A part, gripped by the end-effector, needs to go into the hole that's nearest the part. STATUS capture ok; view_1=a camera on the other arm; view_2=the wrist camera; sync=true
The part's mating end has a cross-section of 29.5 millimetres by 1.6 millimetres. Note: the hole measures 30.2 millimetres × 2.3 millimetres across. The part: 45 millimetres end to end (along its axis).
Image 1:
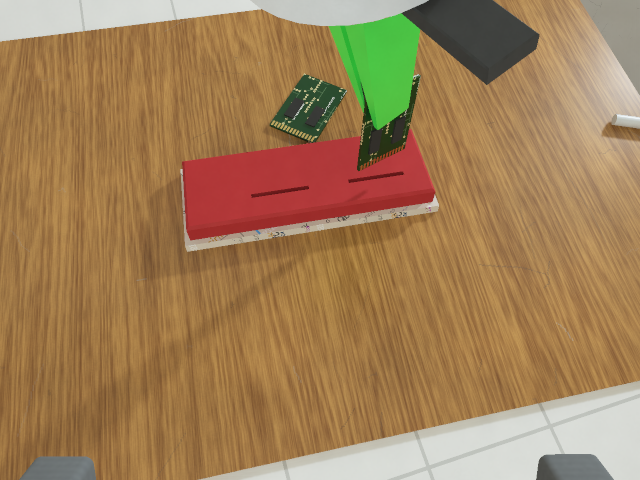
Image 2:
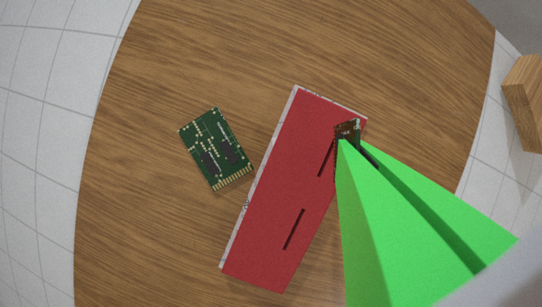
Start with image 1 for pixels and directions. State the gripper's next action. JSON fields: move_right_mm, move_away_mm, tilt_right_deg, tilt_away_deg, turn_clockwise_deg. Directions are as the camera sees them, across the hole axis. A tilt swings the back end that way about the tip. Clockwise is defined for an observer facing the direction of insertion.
{"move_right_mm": -1.1, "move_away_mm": -0.5, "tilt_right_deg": -1, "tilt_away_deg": -4, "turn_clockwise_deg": 23}
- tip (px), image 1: [381, 159]
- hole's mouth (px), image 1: [376, 177]
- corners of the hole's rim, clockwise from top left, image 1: [347, 179], [403, 171], [404, 174], [348, 183]
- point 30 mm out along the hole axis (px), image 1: [382, 137]
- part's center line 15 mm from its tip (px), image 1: [384, 137]
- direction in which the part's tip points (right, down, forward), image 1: [-0.03, 0.58, 0.82]
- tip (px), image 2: [334, 153]
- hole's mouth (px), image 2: [328, 153]
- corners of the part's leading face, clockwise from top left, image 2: [333, 126], [336, 126], [335, 181], [332, 181]
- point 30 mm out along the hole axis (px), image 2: [341, 159]
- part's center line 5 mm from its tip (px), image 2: [336, 154]
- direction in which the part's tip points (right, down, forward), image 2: [0.05, -0.05, 1.00]
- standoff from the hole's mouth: 14 mm
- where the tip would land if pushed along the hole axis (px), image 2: [329, 151]
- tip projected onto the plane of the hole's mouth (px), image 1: [378, 176]
